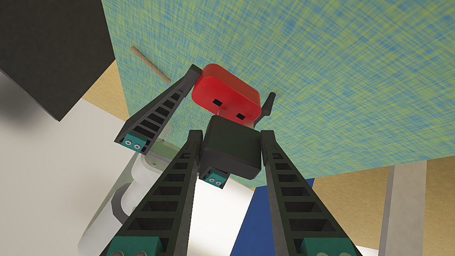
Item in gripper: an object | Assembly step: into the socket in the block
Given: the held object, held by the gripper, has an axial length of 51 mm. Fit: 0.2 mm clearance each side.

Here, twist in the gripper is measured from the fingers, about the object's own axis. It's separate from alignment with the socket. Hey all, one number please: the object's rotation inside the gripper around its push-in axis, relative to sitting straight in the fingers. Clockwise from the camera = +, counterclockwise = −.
22°
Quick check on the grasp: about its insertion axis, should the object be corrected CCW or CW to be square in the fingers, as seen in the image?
CCW
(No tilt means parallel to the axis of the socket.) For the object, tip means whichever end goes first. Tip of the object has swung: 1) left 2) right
2
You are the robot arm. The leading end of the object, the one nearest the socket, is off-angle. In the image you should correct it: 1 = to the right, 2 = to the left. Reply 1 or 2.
2
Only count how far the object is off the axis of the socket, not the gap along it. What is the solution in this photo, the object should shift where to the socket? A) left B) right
A
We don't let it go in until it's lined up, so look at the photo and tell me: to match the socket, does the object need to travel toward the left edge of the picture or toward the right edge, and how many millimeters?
Toward the left edge, 5.5 mm
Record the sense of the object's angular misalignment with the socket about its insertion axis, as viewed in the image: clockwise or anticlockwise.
anticlockwise
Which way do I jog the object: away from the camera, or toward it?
toward
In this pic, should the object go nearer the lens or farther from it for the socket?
Nearer
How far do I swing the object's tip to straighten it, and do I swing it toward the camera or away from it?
4°, toward the camera
